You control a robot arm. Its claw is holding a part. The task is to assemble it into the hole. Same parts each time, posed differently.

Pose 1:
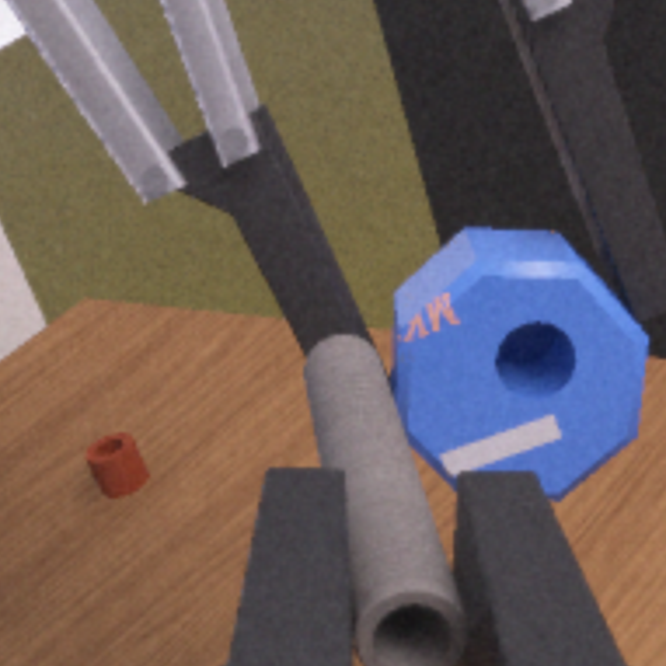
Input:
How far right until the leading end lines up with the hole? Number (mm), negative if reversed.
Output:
31.8
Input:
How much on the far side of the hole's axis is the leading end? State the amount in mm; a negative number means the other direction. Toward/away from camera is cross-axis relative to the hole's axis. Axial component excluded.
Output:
-7.8
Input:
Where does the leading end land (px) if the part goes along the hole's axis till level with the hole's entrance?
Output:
(343, 358)

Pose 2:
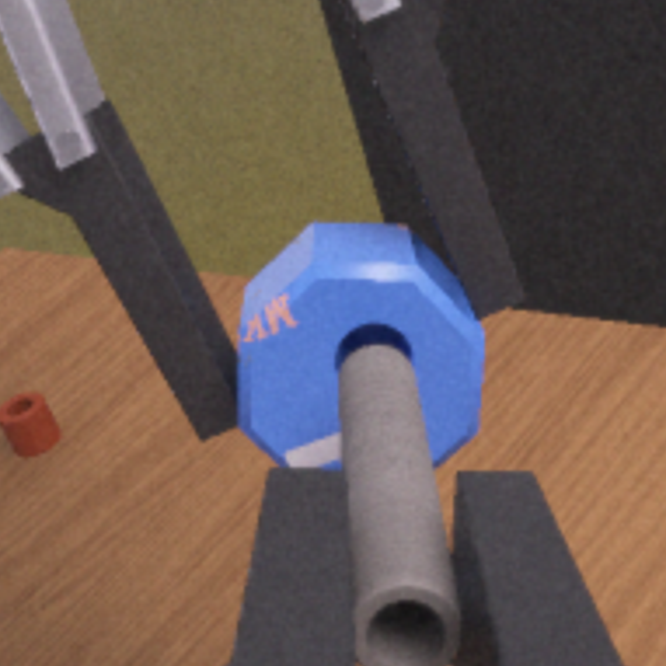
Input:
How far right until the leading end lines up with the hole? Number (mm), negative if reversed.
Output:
0.0
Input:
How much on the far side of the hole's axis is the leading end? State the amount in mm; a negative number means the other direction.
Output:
0.0
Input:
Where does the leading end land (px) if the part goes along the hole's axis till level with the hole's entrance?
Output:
(374, 361)

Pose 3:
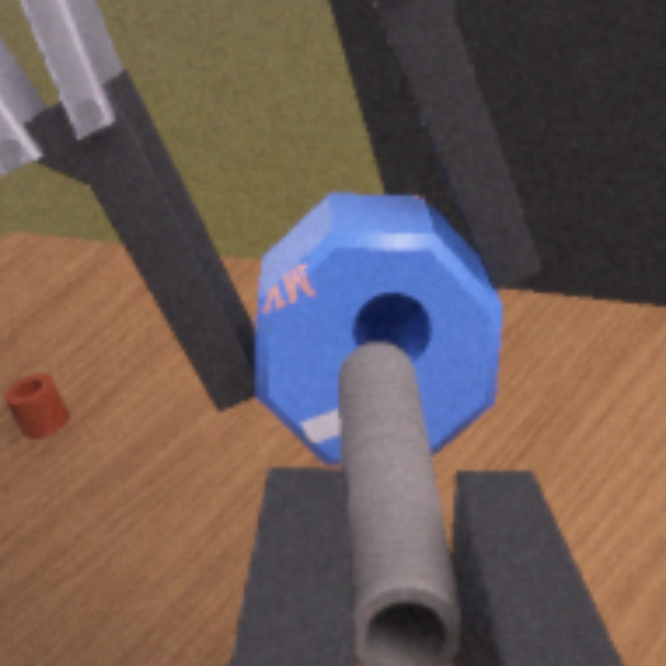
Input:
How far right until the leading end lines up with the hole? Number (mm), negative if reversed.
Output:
3.7
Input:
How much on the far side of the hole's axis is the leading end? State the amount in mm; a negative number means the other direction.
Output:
3.5
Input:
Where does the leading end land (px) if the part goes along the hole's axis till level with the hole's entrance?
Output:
(373, 353)

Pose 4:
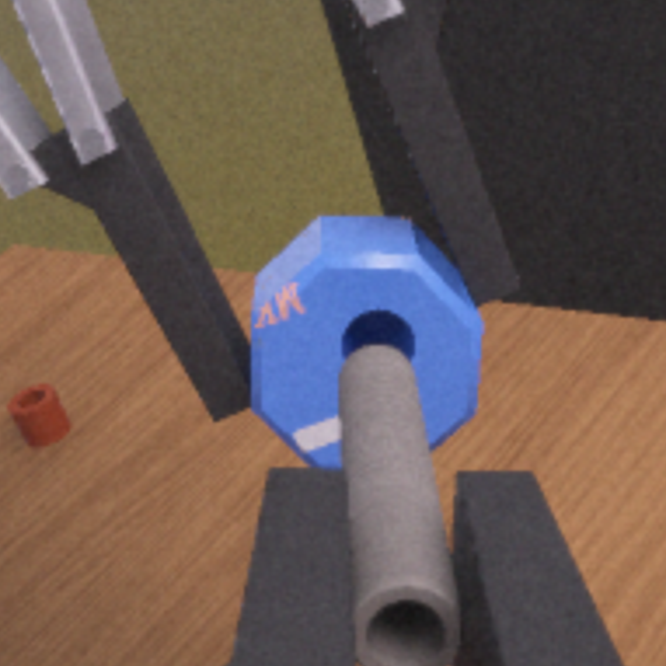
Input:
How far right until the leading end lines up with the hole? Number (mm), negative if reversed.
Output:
1.0
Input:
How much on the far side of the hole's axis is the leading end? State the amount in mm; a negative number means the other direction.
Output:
-2.4
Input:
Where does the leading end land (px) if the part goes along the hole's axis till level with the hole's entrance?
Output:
(371, 334)

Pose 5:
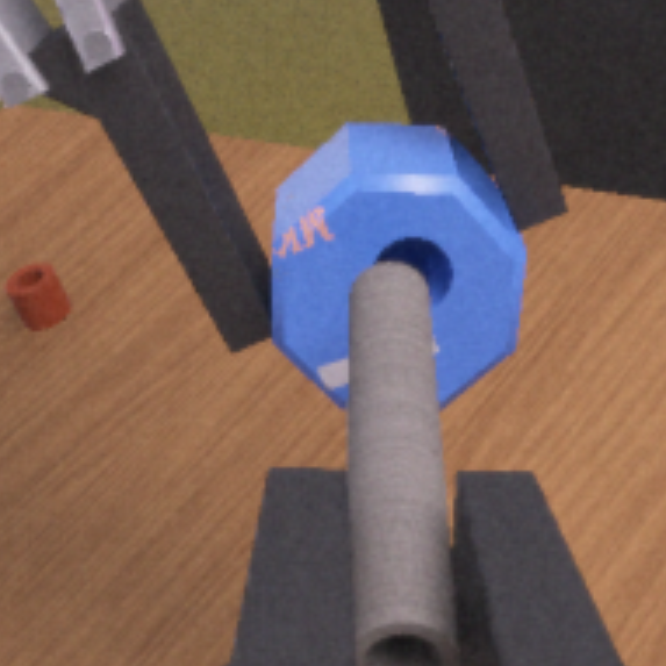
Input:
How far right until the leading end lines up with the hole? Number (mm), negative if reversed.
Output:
4.1
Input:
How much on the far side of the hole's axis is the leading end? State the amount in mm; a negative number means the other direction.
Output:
-1.4
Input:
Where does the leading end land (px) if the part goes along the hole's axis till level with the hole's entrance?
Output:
(386, 271)

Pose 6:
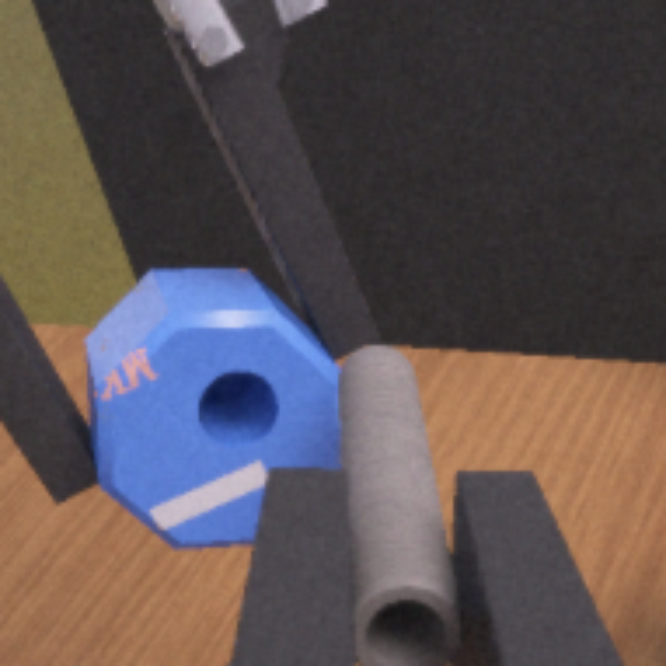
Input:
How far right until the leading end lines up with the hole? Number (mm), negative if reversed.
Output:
-22.0
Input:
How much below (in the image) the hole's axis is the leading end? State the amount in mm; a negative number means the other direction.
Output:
-5.6
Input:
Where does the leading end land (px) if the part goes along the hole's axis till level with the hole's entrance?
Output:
(365, 369)

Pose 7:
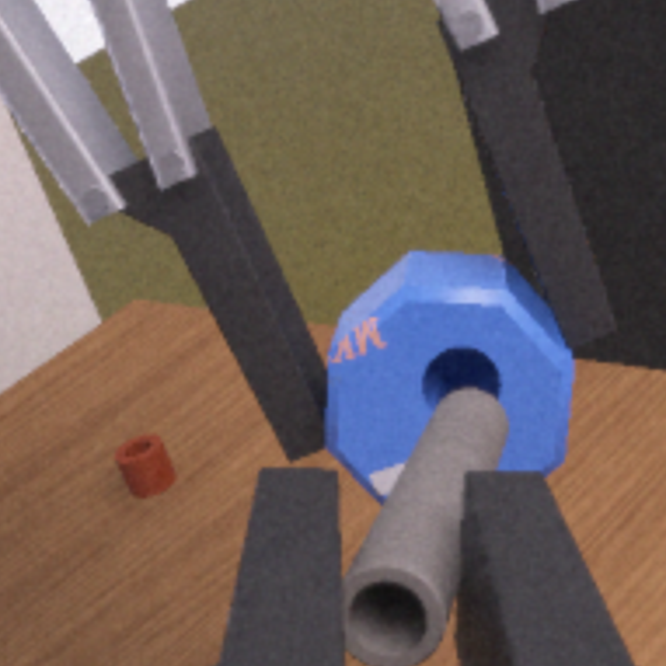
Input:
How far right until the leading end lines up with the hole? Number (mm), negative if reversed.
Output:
-1.5
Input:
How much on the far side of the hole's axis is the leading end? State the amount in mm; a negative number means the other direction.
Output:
3.8
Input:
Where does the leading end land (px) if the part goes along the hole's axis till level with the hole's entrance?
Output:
(469, 406)

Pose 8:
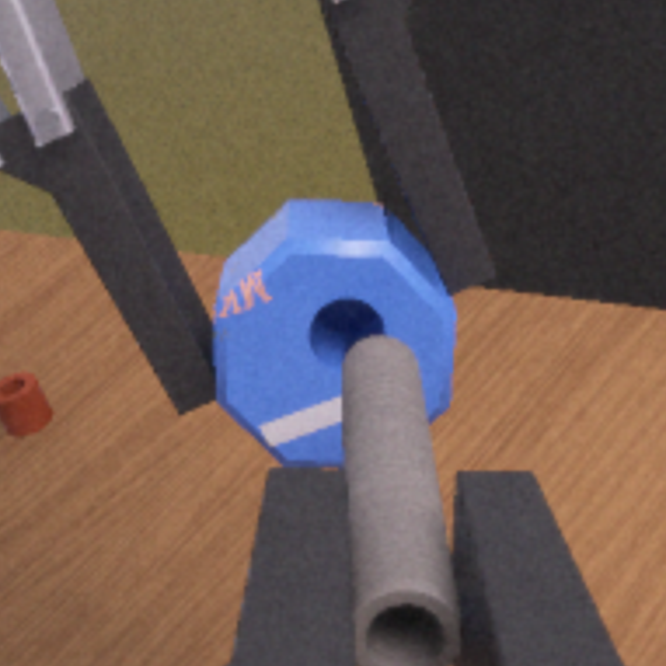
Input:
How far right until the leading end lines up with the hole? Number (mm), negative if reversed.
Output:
-5.0
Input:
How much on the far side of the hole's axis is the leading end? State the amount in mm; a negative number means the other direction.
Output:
1.0
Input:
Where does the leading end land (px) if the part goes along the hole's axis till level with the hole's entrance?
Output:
(376, 338)
